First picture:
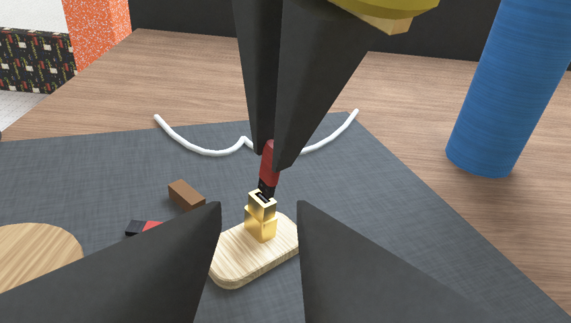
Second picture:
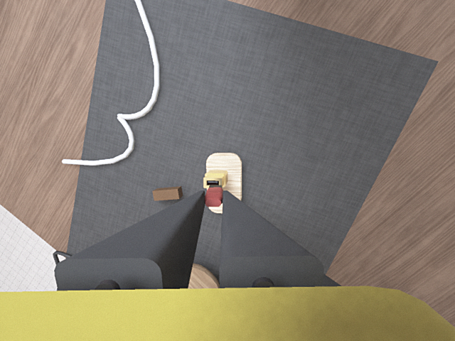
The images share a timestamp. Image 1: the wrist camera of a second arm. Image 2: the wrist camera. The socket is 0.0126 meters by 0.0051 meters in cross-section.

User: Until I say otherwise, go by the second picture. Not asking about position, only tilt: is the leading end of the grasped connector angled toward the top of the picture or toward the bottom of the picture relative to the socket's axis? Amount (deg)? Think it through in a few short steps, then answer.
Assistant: Leading end at (215, 187)
30 mm back along its center line: (214, 198)
If it were straight, that would be at (208, 197)
The difference has a component of 0.9 px toward the bottom of the picture
At about 1.22 px/mm, that's 0.9 / 1.22 = 0.7 mm
Its back end leans asin(0.7 / 30) = 1° that way, so its leading end points toward the top of the picture
Final answer: 1° up

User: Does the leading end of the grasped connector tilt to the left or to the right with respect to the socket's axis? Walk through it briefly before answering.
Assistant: Leading end at (215, 187)
30 mm back along its center line: (214, 198)
If it were straight, that would be at (208, 197)
The difference has a component of 5.6 px to the right
At about 1.25 px/mm, that's 5.6 / 1.25 = 4.5 mm
Its back end leans asin(4.5 / 30) = 9° that way, so its leading end points to the left
Final answer: left
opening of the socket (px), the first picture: (262, 197)
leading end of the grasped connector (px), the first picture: (265, 192)
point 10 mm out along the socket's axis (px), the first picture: (263, 185)
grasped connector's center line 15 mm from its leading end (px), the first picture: (268, 176)
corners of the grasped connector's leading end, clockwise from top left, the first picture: (257, 187), (262, 185), (273, 197), (268, 199)
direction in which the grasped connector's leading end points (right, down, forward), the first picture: [-0.17, 0.74, 0.65]
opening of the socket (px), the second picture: (212, 183)
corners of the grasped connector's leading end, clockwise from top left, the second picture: (209, 185), (222, 184), (222, 189), (209, 189)
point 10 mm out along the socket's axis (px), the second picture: (210, 185)
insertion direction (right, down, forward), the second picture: [0.13, -0.18, 0.98]
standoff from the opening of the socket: 8.4 mm
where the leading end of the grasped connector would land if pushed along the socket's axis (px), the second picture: (217, 185)
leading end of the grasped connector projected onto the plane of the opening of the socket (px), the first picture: (264, 202)

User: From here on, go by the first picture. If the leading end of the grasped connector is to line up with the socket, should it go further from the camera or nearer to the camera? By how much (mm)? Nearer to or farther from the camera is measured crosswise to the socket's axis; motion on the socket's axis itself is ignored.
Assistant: 4.9 mm further

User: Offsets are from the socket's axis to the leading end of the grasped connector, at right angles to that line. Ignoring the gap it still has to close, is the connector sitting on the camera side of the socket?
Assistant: Yes
